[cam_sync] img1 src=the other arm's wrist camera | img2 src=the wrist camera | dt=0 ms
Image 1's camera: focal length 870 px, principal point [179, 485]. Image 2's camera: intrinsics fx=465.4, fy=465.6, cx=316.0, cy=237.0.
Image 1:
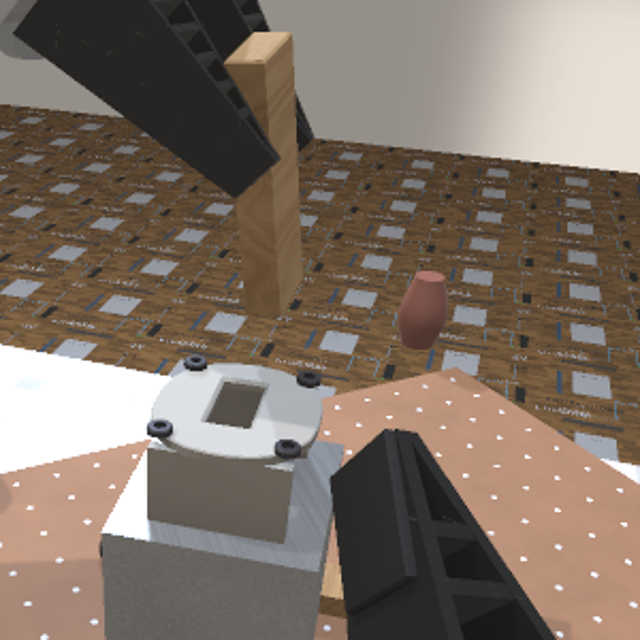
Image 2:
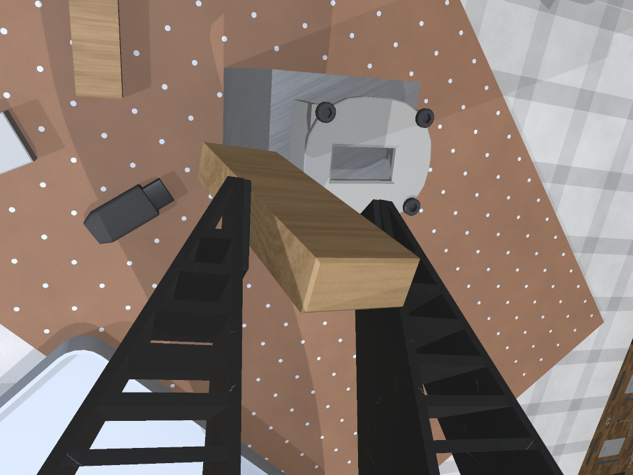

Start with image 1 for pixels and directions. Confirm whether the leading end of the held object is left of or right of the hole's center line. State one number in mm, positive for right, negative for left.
7.9
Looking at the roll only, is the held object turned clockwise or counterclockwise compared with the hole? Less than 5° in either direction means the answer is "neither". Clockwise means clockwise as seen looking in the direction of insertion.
Clockwise
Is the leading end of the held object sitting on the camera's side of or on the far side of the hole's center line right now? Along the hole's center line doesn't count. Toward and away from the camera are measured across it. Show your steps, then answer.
Image 1: tip at [275, 297], hole at [236, 401]
Image 2: tip at [237, 163], hole at [364, 164]
Let g be the gap along the axis, d the offset away from image 1's camera, and s the offset to the right in image 1
s ≈ 7.9 mm
In image 1 it looks 30.1 mm out along the axis: 0.87 g + 0.49 d - 0.01 s = 30.1
In image 2 it looks -32.3 mm out along the axis: 0.45 g - 0.77 d - 0.44 s = -32.3
Solving: g = 10.2 mm, d = 43.4 mm
Final answer: Far side
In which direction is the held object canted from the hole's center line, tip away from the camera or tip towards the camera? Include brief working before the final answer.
If it were straight, the held object would be seen about 67° from end-on
It's seen about 60° from end-on
Its rear end leans 67 - 60 = 7° towards the camera, so its tip points away from the camera
Final answer: Away
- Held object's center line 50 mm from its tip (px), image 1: [263, 119]
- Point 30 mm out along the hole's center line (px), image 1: [244, 288]
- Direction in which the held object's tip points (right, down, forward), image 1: [0.13, 0.73, 0.67]
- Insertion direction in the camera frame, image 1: [-0.02, 0.82, 0.58]
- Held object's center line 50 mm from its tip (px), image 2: [319, 242]
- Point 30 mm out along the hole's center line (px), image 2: [410, 185]
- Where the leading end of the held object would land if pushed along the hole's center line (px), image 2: [231, 157]
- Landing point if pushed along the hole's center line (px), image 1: [272, 330]
